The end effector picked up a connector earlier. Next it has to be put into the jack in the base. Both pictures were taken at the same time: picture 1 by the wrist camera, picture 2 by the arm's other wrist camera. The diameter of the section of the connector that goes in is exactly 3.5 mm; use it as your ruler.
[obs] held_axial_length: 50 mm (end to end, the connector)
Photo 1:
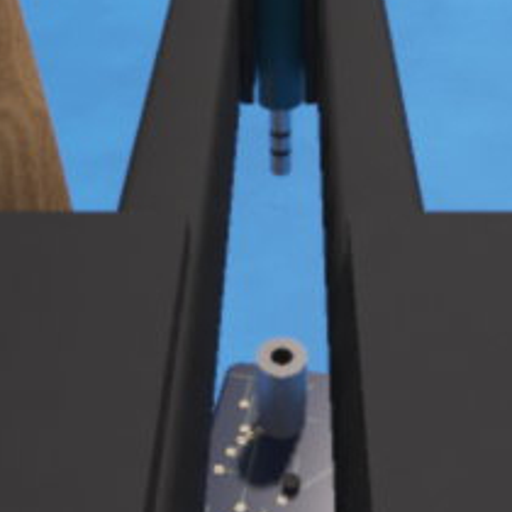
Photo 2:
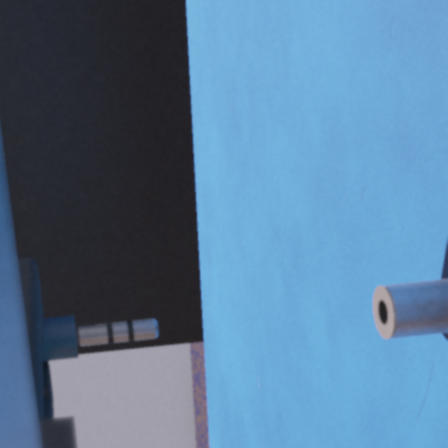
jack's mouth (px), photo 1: (281, 356)
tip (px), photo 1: (280, 172)
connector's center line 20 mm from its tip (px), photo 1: (279, 66)
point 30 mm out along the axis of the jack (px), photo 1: (281, 219)
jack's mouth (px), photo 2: (383, 312)
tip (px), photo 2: (157, 328)
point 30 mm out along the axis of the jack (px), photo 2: (202, 330)
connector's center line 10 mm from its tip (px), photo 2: (99, 334)
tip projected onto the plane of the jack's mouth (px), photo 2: (375, 305)
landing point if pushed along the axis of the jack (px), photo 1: (281, 343)

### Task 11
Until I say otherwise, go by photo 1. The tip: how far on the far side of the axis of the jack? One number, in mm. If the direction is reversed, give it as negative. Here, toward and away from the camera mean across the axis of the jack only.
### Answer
3

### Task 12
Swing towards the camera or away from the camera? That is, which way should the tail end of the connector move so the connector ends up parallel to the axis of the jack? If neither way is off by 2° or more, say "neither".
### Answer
neither

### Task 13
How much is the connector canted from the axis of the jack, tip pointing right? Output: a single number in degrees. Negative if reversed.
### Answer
0.0

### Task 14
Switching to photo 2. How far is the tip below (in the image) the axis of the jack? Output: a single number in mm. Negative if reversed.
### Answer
-1

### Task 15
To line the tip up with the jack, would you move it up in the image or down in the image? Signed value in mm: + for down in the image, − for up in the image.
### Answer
1
